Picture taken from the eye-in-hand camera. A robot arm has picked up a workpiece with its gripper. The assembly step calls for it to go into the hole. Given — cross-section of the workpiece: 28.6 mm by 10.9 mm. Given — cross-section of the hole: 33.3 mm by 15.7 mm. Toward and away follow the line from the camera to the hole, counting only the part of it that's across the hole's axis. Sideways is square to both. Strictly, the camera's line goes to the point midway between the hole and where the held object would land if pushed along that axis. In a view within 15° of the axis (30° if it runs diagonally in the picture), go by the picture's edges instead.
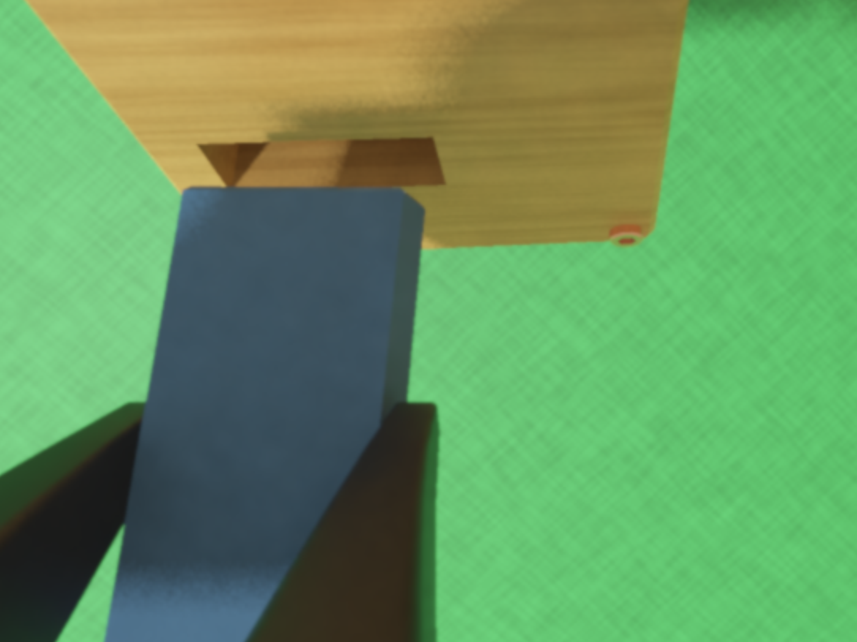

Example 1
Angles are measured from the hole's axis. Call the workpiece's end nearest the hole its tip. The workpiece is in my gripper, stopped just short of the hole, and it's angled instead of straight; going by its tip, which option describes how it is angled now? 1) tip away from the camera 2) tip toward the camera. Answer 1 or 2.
2
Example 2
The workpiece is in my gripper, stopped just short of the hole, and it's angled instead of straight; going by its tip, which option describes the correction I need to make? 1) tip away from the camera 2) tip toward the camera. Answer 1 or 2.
1
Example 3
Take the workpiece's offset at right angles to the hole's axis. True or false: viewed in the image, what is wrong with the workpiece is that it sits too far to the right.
False
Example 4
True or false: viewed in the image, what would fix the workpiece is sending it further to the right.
True
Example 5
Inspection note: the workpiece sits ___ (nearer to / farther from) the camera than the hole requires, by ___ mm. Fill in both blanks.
Nearer to, 13.5 mm
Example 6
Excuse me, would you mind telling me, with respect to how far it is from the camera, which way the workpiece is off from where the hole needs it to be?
Too near the camera
